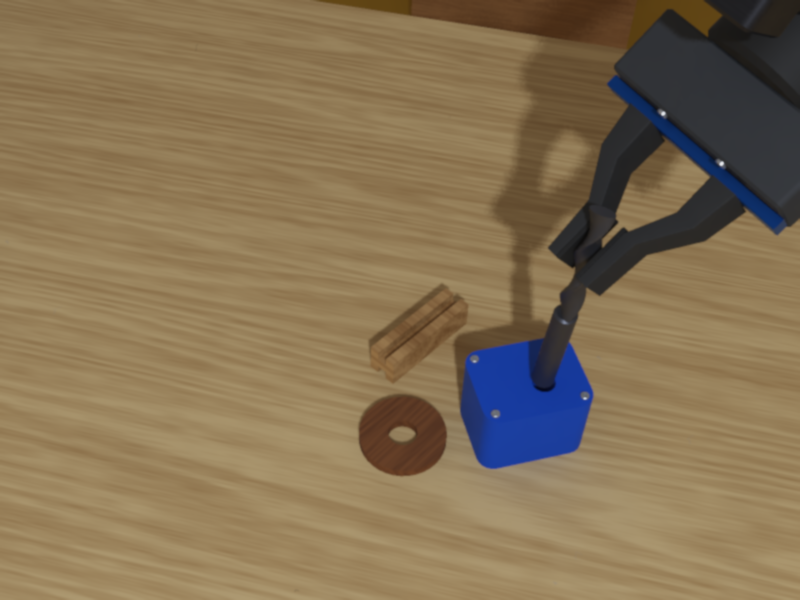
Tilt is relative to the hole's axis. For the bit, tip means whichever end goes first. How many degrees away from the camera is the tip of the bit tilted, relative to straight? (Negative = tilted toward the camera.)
3°

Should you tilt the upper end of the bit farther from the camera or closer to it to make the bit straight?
farther

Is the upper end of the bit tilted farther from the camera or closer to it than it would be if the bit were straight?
closer

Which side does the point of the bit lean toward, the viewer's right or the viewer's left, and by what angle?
The viewer's left, 5°

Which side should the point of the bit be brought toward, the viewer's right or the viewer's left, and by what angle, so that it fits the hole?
The viewer's right, 5°

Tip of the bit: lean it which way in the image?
Right

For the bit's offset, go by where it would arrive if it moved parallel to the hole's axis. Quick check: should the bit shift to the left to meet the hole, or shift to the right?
It should shift to the right.

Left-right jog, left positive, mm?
-1 mm

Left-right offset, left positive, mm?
1 mm
